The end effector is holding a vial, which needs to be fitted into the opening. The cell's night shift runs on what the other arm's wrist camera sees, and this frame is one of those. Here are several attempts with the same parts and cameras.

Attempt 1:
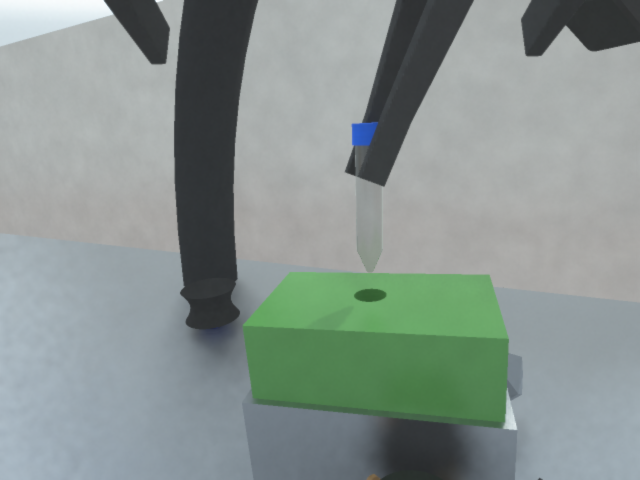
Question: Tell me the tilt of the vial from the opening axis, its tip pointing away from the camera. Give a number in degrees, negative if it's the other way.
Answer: -0.6

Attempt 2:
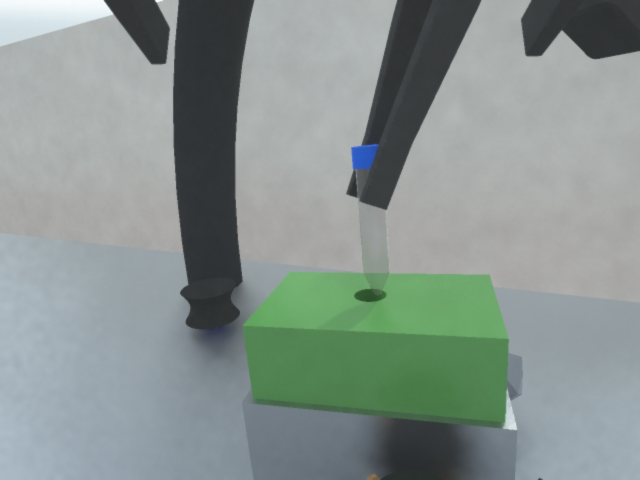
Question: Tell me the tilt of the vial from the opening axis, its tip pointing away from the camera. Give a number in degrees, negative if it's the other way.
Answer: -2.0

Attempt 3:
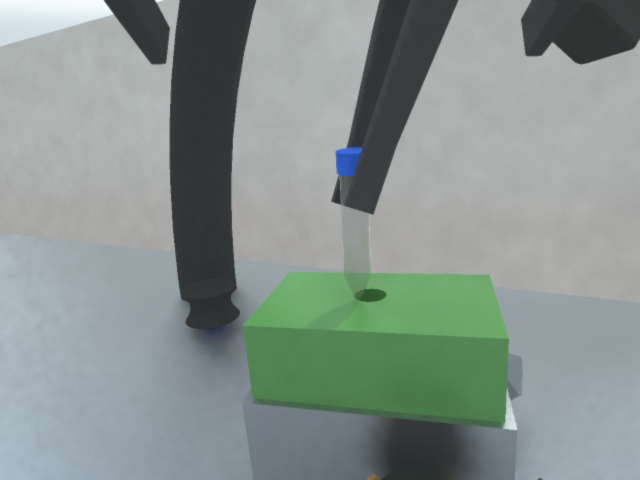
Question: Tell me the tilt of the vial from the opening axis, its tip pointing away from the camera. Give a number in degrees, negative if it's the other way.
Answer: 5.0

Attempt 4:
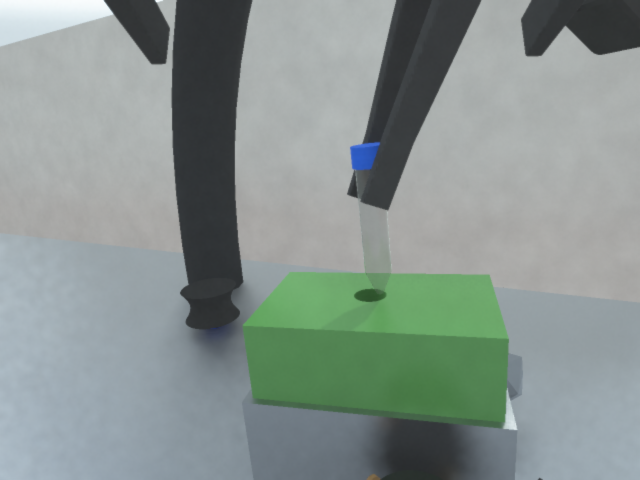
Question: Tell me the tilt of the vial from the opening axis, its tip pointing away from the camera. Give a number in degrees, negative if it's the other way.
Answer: 1.6

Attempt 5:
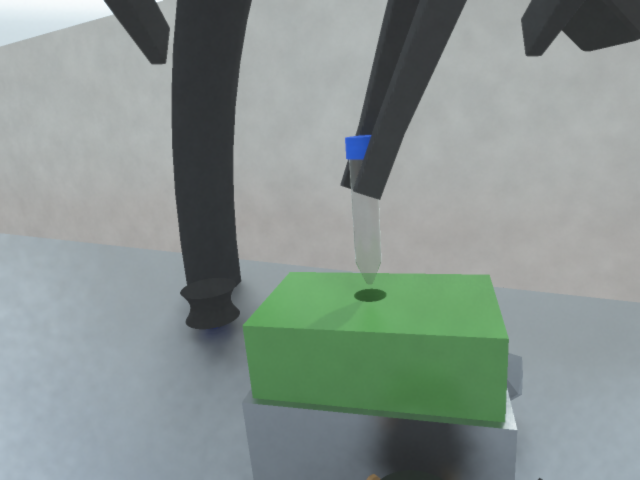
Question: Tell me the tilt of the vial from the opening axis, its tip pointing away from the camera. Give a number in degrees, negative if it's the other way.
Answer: 0.0

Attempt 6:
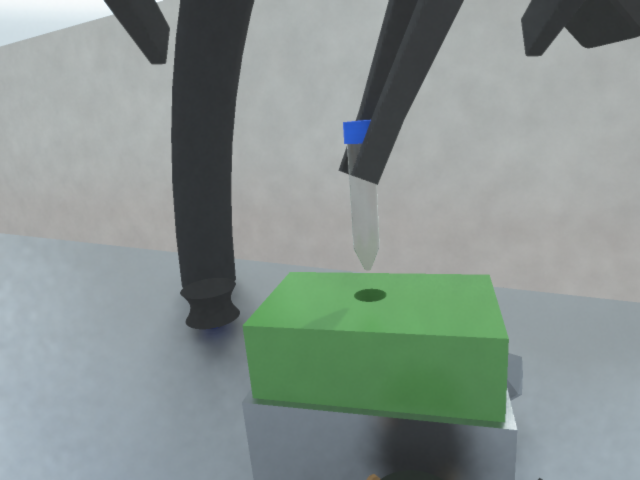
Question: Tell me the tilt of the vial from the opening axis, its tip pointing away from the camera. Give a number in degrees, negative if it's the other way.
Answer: 0.1

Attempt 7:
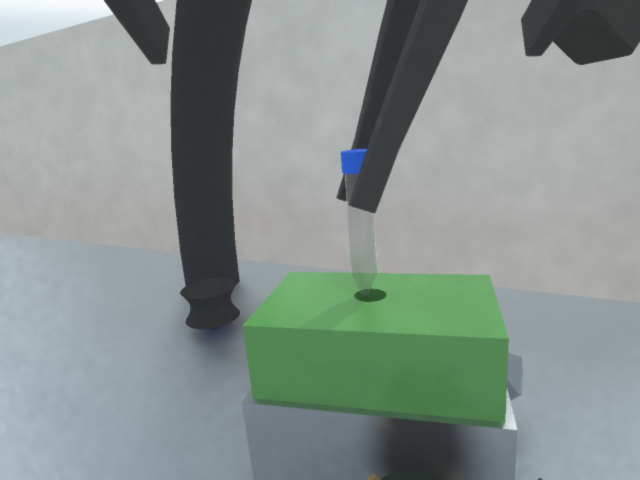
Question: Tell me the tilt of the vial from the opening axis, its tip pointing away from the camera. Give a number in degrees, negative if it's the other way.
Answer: 0.0
